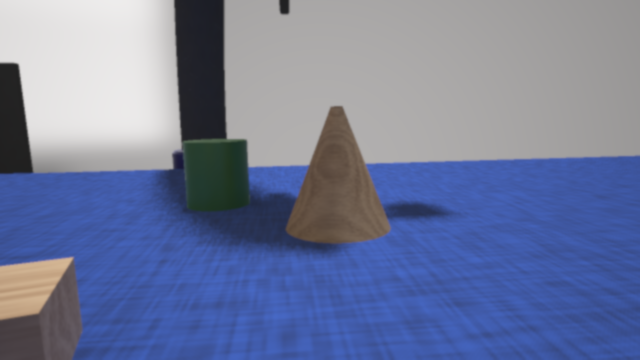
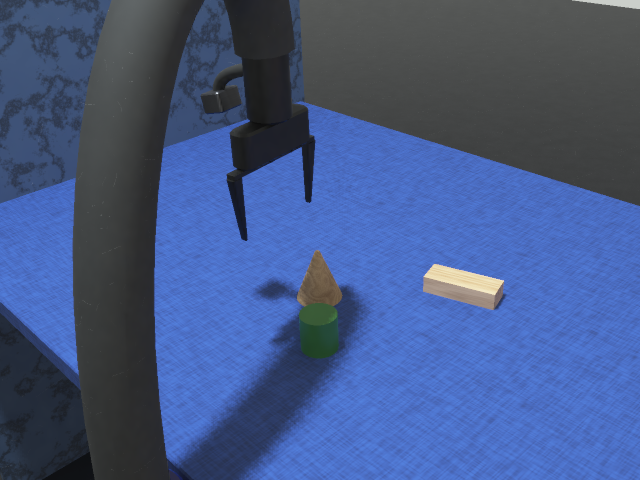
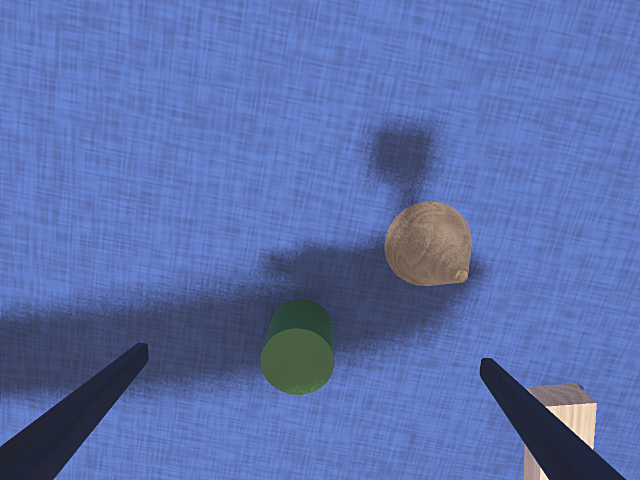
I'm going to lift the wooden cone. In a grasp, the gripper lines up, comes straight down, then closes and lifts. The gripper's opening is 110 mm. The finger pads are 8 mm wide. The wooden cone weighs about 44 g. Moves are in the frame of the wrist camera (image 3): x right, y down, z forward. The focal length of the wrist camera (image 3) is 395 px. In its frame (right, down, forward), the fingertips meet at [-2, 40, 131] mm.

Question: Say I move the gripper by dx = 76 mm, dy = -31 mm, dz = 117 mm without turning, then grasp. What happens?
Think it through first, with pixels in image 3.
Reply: Open fingertips: [351, 250] and [526, 257]
Their height above the table: 28 mm
Way in: clear.
The fingers overlap it by 41 mm from their tips.
Width at the pads: 38 mm
Once gripped, the pads press on it about 20° from head-on.
Weight: about 44 g
Center of mass: [435, 252], 1 mm horizontally from the middle of where it's gripped
The pads can hold that.
Answer: It's held firmly, and lifts cleanly.

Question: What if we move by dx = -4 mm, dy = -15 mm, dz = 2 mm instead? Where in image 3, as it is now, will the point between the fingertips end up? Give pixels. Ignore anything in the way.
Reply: [303, 312]

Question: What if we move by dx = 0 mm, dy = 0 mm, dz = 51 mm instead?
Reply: [315, 325]

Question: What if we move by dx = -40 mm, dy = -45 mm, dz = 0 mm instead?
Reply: [192, 224]

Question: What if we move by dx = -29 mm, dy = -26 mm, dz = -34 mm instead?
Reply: [192, 296]

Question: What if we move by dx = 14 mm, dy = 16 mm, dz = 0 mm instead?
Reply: [356, 408]

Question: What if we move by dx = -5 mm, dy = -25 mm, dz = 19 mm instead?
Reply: [301, 279]

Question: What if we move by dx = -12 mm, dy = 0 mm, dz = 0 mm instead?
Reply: [279, 359]

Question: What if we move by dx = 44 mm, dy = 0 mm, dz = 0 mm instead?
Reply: [445, 359]
